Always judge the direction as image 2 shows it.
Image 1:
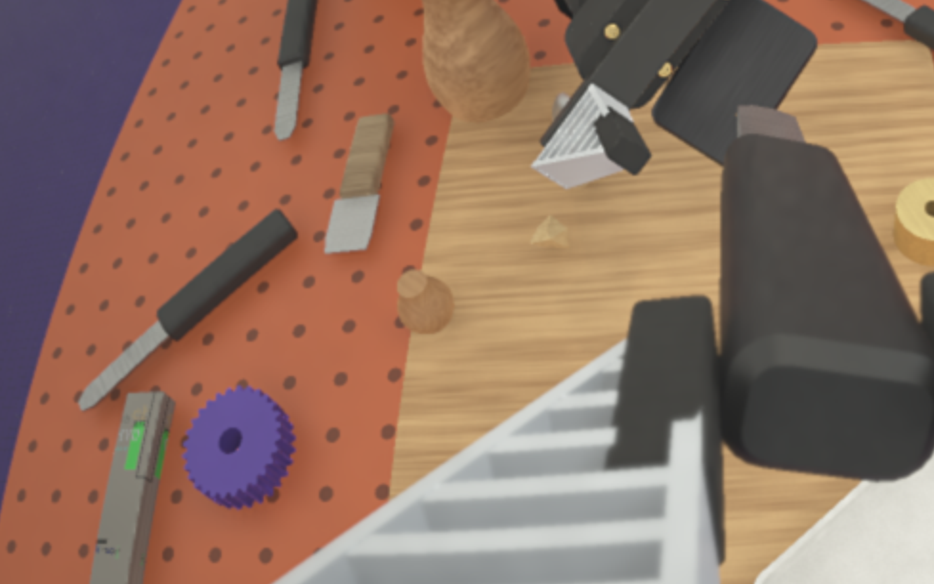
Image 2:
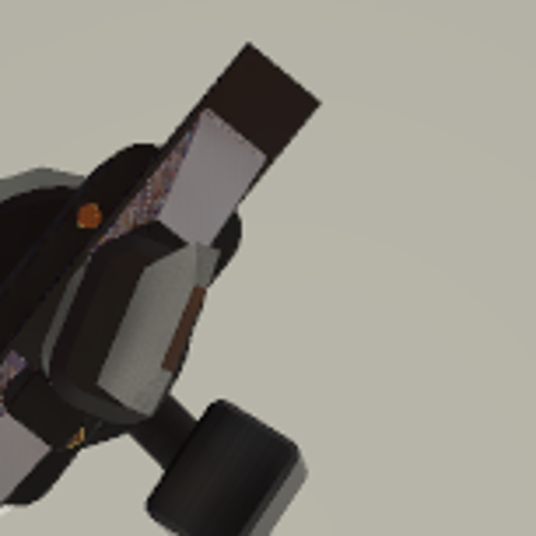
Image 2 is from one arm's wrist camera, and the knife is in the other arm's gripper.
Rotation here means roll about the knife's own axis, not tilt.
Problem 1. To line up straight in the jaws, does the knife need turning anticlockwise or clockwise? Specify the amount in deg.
clockwise, 16°
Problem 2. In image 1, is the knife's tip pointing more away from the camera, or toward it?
away
